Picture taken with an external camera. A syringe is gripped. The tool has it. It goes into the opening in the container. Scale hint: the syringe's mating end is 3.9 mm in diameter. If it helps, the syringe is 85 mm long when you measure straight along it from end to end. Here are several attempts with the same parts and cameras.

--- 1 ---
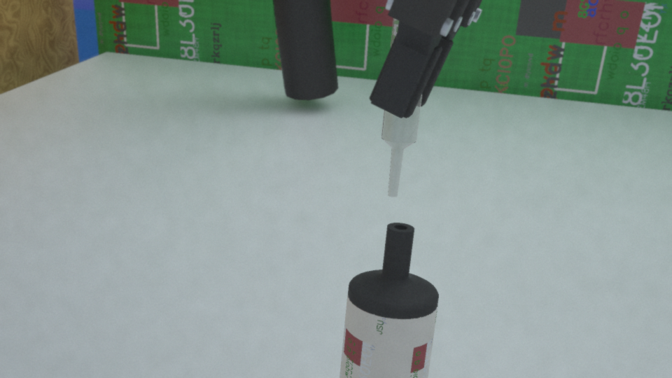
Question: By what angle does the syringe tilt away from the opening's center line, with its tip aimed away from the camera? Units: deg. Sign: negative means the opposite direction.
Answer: 0
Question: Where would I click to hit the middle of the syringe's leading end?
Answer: (392, 195)
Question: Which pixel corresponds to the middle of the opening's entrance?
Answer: (400, 227)

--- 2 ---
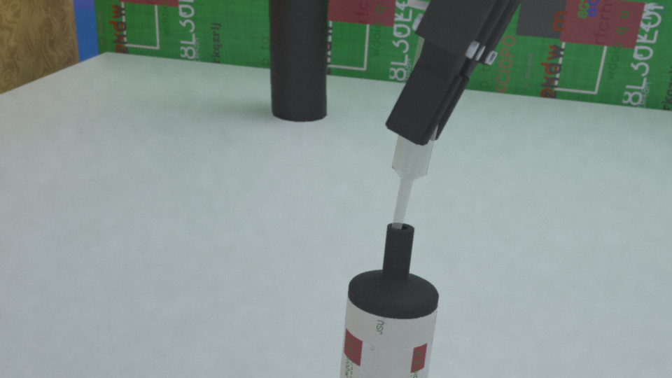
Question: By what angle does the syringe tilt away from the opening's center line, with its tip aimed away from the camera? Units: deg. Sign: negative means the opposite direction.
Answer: -5
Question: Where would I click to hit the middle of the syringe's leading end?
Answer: (396, 227)
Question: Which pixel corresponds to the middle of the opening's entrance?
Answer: (400, 227)

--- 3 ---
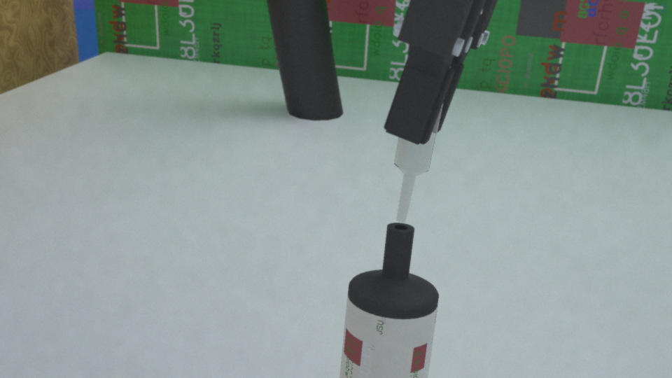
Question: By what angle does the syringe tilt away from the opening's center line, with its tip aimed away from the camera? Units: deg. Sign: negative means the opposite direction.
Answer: 4
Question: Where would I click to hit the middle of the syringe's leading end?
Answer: (401, 220)
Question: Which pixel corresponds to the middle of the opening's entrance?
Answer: (400, 227)

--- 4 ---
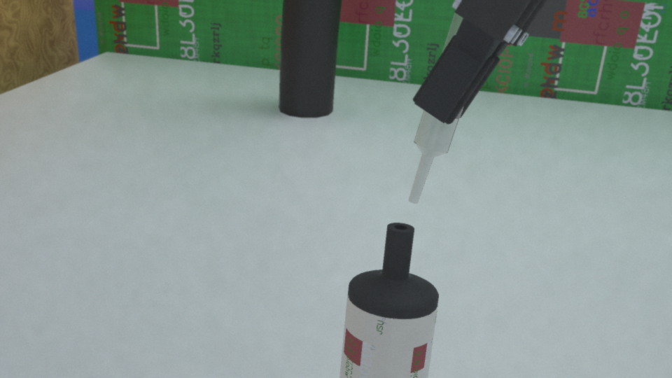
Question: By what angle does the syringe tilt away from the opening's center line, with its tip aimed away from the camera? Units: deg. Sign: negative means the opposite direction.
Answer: -2
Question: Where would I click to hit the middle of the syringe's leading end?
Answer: (412, 201)
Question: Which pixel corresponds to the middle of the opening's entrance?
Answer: (400, 227)
